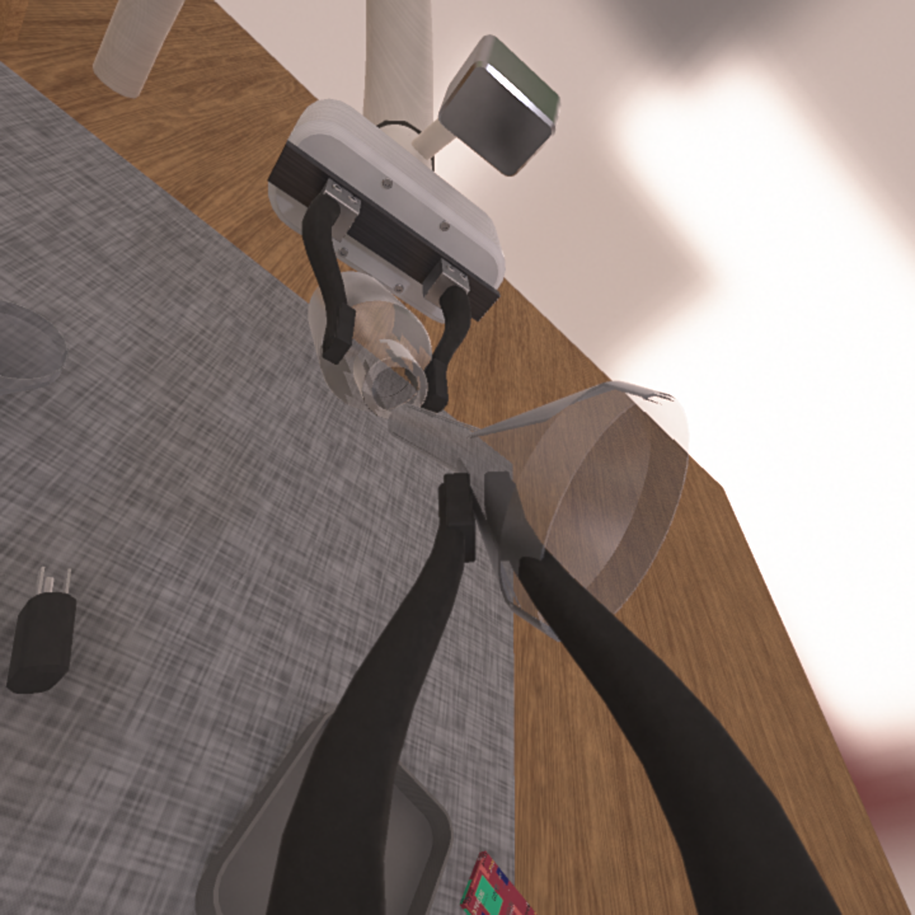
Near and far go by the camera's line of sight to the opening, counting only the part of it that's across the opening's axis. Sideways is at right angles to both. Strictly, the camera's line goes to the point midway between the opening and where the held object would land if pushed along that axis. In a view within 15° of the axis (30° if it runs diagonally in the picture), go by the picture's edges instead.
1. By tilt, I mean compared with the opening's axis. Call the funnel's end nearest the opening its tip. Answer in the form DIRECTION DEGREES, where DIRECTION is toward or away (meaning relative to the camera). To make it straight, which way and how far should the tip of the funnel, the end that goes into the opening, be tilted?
away 13
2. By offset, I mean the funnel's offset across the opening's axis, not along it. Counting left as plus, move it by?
-3.0 mm
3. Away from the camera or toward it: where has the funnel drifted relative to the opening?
Away from it
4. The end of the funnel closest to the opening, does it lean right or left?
It leans left.
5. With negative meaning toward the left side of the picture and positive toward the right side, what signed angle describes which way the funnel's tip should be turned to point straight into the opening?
+24°
